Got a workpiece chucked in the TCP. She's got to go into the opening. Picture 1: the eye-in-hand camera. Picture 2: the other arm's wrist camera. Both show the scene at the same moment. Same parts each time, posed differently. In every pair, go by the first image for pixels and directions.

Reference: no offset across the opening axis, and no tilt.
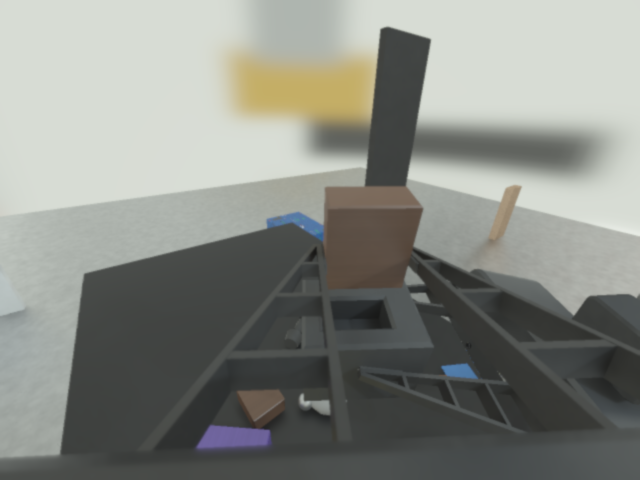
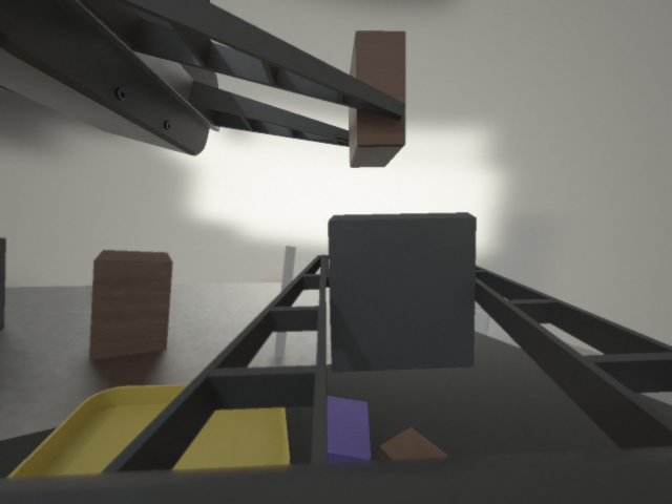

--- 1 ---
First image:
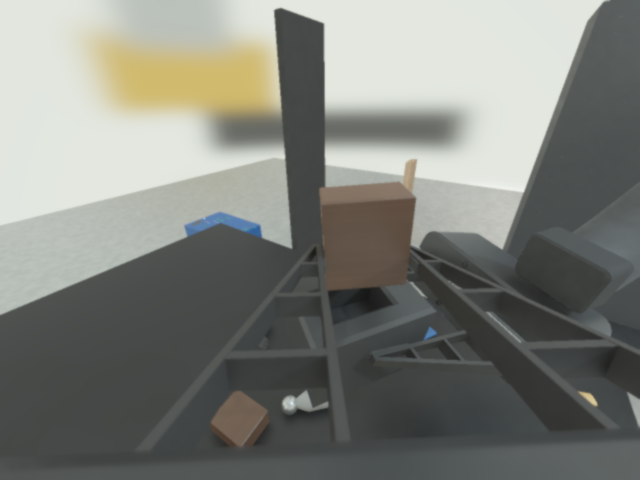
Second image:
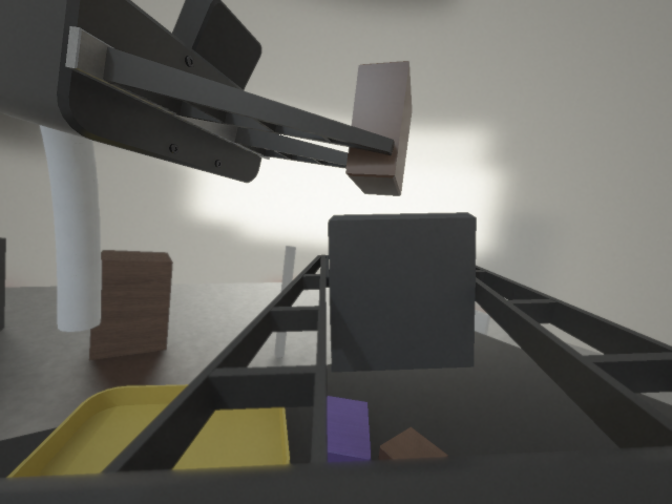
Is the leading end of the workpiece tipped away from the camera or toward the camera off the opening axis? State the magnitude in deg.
Toward, 5°
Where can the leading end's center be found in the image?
(362, 275)
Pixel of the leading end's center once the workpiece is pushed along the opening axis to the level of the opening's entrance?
(359, 294)
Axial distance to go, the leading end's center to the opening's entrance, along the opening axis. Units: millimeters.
14.8 mm
